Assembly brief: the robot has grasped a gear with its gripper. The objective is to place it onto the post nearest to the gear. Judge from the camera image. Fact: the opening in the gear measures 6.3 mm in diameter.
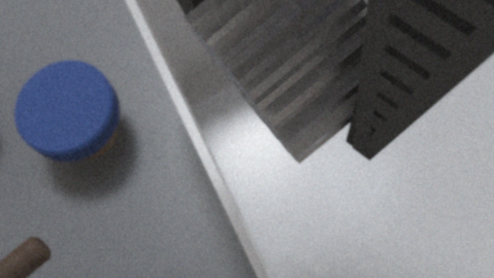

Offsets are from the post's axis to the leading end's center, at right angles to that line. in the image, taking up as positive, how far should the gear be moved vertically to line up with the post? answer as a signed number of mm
+1.4 mm
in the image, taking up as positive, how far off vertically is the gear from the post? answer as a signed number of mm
-1.4 mm
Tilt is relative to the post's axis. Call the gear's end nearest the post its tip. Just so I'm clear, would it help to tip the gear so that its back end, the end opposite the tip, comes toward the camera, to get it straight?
No
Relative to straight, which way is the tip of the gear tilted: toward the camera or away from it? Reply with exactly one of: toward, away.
away
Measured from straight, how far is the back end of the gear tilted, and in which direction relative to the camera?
9°, toward the camera
